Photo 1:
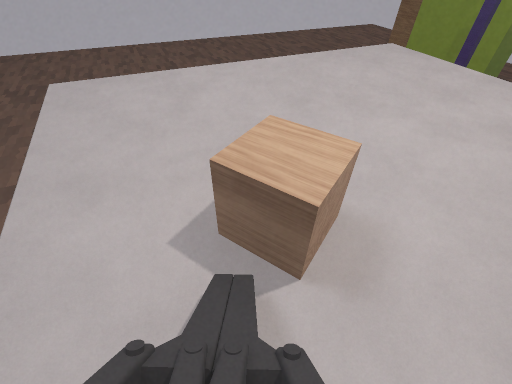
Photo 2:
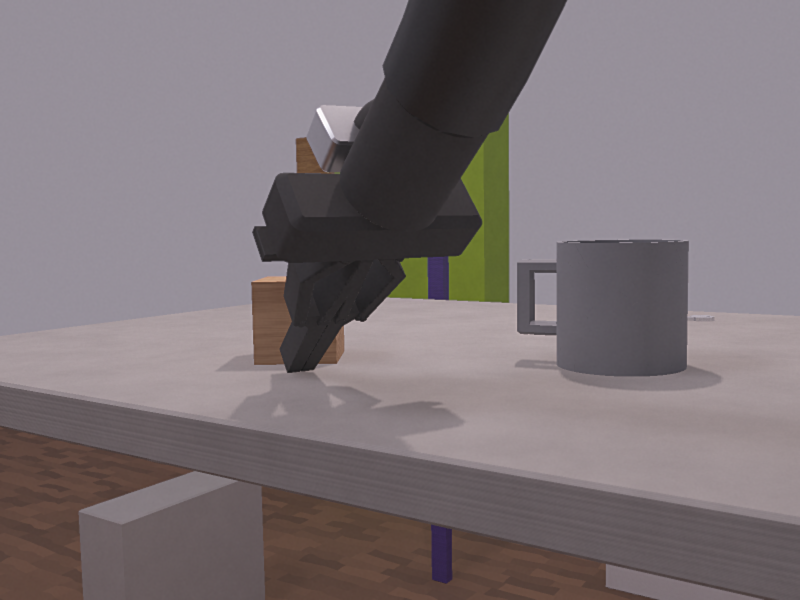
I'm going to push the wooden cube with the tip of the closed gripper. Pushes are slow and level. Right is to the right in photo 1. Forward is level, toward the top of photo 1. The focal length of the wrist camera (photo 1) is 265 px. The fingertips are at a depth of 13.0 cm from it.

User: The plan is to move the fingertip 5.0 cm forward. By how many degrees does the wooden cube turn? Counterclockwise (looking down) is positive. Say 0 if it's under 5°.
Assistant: -27

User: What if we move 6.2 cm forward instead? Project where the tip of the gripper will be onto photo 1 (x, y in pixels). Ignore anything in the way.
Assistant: (239, 203)

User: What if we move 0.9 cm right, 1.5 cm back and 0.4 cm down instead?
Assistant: (252, 329)

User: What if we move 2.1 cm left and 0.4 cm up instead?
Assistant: (189, 288)
